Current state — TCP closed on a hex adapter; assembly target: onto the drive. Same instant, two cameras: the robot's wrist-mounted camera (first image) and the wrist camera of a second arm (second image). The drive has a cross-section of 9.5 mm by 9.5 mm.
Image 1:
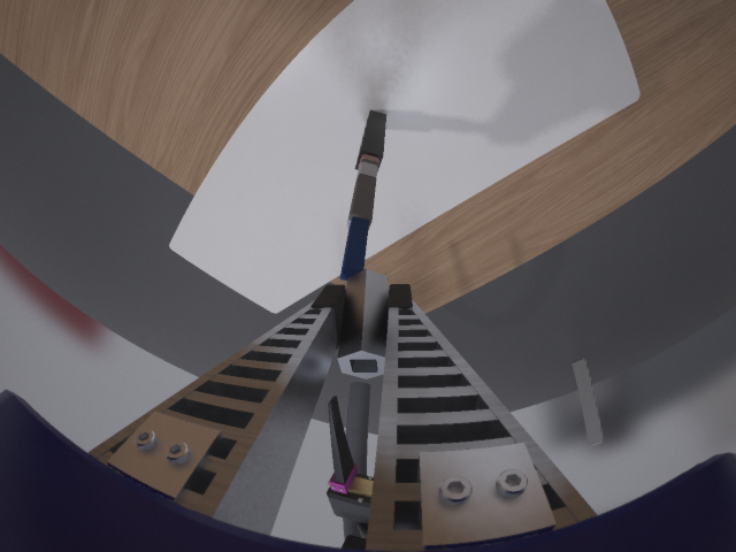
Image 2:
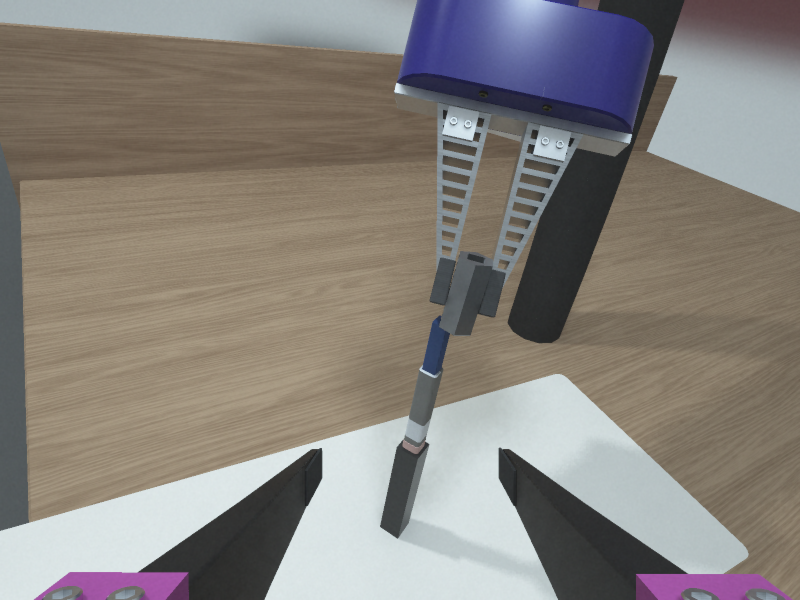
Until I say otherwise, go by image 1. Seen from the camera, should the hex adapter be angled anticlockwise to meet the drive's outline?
No
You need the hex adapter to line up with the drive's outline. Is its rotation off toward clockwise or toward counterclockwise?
It's off toward counterclockwise.
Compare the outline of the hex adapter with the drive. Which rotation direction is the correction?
Clockwise
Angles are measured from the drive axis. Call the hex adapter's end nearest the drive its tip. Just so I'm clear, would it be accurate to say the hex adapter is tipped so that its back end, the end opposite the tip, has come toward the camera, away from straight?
Yes
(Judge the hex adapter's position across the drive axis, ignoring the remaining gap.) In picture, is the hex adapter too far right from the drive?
Yes
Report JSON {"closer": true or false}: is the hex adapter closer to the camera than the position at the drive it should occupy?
{"closer": false}
